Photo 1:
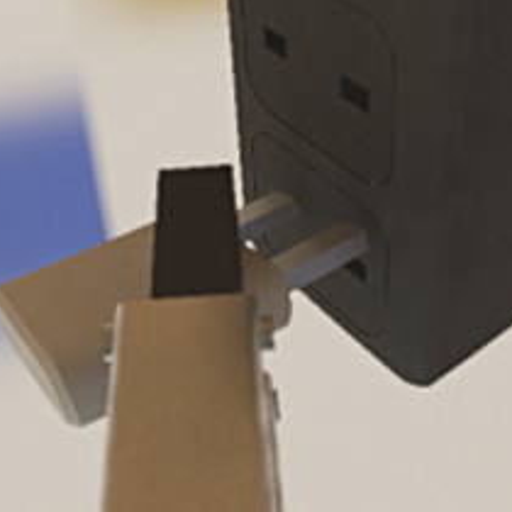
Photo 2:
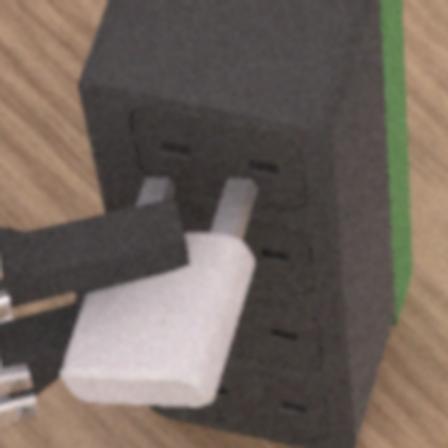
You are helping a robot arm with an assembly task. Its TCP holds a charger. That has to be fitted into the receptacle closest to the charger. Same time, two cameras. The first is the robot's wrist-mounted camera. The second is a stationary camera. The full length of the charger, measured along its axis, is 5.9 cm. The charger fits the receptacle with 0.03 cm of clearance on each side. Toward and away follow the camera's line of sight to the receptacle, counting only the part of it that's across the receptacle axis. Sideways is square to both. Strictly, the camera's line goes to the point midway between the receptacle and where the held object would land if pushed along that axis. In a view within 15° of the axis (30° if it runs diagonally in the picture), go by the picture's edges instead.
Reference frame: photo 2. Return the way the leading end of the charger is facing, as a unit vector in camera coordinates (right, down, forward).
[0.22, -0.89, 0.41]

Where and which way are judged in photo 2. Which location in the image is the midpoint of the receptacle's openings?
(219, 159)

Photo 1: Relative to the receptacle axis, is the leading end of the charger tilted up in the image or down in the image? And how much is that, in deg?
0°

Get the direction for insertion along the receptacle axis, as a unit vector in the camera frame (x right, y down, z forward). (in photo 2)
[0.24, -0.89, 0.39]

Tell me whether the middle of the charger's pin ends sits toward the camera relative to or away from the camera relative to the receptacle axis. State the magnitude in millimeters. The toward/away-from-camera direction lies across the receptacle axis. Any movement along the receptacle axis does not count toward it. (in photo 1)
Toward, 10 mm

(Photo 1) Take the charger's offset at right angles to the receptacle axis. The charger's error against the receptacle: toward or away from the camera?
Toward

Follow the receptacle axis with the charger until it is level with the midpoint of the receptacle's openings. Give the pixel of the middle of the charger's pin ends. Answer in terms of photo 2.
(203, 175)

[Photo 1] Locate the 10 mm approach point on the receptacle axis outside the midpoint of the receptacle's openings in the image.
(273, 256)

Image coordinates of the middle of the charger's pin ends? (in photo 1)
(322, 217)

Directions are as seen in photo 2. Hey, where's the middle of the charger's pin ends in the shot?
(201, 181)

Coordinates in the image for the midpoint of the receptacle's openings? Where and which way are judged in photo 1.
(315, 234)

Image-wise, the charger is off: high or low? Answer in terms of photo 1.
High

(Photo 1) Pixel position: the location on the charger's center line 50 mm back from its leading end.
(76, 335)

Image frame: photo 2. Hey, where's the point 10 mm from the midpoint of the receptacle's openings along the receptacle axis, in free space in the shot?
(207, 194)

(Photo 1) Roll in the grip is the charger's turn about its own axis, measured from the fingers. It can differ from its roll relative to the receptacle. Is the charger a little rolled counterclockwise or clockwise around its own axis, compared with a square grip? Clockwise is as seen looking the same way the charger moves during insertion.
Counterclockwise

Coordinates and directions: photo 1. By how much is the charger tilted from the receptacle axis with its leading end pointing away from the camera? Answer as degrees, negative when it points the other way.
-1

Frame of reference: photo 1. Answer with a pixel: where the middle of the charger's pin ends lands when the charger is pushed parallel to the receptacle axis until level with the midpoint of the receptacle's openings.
(330, 213)

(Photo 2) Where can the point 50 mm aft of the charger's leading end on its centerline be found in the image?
(145, 358)

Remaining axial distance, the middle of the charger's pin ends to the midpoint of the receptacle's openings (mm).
2 mm

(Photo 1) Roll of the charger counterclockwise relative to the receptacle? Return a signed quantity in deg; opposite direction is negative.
+18

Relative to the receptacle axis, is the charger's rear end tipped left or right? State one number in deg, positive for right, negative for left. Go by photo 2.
+1

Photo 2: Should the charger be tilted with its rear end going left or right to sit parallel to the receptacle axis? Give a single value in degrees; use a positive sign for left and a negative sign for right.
+1
